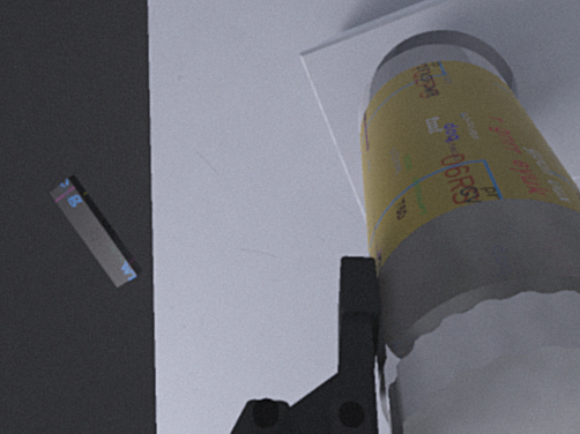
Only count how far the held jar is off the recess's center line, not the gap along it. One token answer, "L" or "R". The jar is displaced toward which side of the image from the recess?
L

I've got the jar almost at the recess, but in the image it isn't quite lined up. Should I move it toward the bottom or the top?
top

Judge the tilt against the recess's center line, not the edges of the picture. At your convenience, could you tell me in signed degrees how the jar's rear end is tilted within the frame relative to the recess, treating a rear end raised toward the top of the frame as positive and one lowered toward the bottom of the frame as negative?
-12°

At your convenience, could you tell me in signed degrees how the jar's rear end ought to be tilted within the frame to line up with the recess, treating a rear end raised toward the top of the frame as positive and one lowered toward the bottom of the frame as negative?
+12°

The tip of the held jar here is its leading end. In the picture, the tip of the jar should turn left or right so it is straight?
right

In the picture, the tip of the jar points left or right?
left
